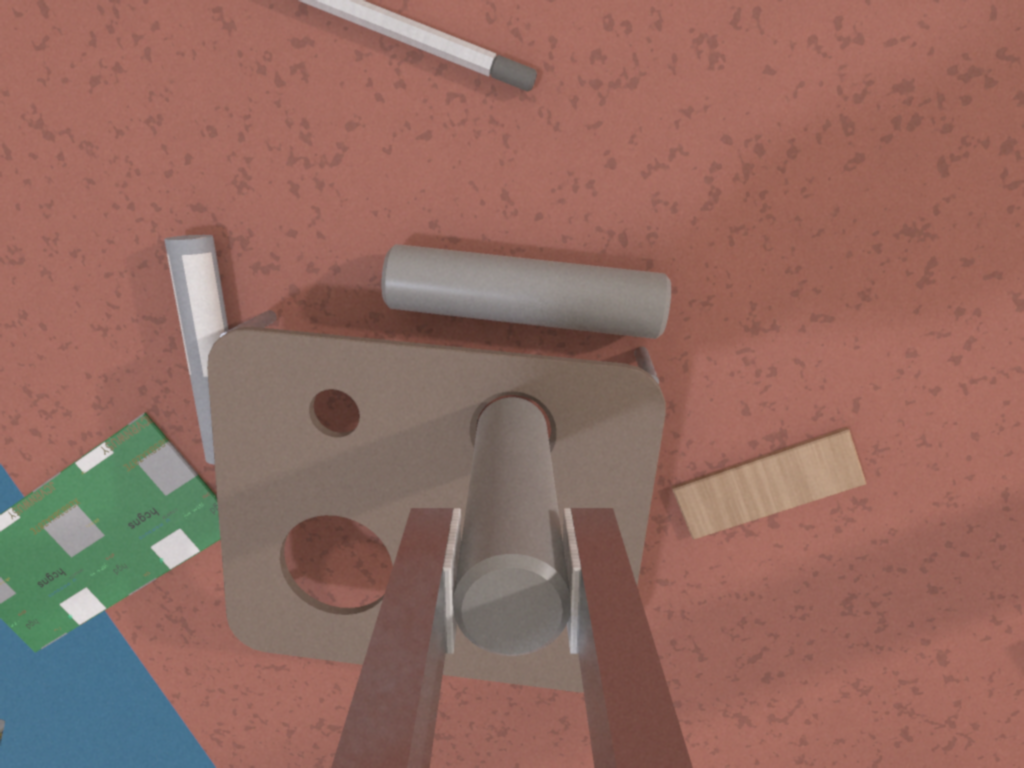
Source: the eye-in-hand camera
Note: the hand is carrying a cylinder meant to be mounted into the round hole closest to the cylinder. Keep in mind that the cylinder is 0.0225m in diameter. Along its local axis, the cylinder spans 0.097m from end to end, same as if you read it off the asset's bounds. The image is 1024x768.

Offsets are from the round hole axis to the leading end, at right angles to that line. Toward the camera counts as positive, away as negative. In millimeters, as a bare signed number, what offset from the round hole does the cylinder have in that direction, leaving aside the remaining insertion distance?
2
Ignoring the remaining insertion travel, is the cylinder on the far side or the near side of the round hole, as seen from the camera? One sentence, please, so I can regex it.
It is on the near side.
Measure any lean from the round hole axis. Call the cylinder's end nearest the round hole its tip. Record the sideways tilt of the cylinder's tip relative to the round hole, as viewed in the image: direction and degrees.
Left, 4°
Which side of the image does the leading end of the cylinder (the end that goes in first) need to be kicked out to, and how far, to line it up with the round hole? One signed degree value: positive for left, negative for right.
-4°
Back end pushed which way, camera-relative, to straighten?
Away from the camera.
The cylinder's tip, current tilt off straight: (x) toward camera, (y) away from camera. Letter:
y
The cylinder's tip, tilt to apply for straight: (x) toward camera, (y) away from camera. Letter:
x
